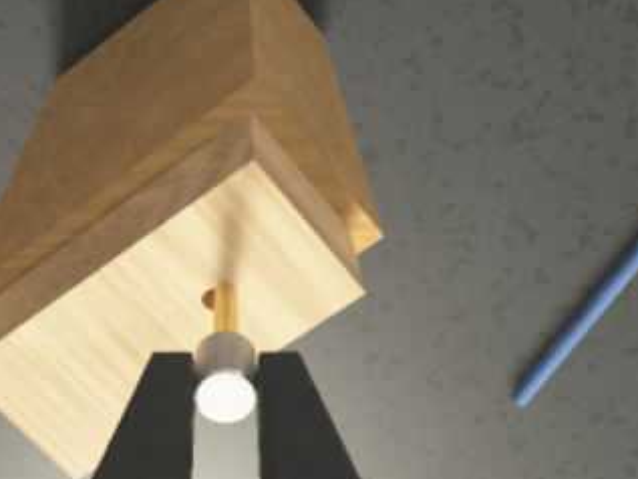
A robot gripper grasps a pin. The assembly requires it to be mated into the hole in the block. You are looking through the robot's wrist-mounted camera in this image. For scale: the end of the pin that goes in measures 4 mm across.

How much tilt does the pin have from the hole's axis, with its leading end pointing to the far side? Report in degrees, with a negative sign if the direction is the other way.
0
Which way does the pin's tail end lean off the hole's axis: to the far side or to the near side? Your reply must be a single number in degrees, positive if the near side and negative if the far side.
0
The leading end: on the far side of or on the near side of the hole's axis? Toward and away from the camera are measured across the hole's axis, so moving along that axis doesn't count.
near side
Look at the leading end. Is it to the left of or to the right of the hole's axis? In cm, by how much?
0.2 cm right
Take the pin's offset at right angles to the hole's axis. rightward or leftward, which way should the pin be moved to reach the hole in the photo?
leftward
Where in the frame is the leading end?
(225,292)
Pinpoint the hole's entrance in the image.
(214,299)
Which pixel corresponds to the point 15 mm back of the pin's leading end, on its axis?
(225,343)
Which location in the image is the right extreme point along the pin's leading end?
(237,292)
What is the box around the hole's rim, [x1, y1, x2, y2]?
[201, 288, 227, 310]
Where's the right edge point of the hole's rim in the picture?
(227,299)
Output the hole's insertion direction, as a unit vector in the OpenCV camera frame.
[0.00, -0.41, 0.91]
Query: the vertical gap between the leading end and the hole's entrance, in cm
0.0
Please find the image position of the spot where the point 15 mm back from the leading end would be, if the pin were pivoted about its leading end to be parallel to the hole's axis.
(225,343)
